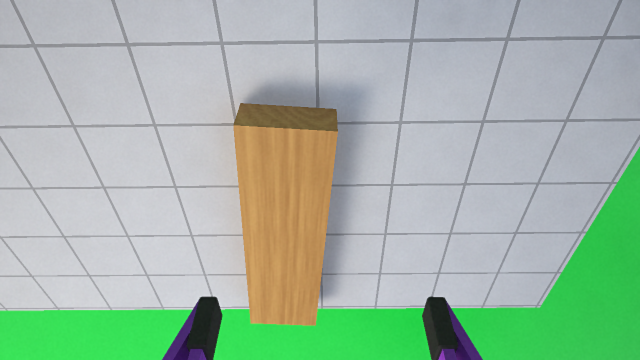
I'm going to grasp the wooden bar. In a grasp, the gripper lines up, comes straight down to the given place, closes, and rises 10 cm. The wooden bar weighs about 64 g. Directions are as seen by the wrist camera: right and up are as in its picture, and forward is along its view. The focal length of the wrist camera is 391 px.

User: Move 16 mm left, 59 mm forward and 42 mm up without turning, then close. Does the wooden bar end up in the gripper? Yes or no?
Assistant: Yes

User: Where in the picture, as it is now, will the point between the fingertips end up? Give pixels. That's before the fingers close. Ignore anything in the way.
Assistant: (286, 174)

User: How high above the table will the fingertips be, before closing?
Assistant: 9 mm

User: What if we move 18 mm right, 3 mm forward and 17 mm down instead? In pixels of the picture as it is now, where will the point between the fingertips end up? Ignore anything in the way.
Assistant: (378, 357)
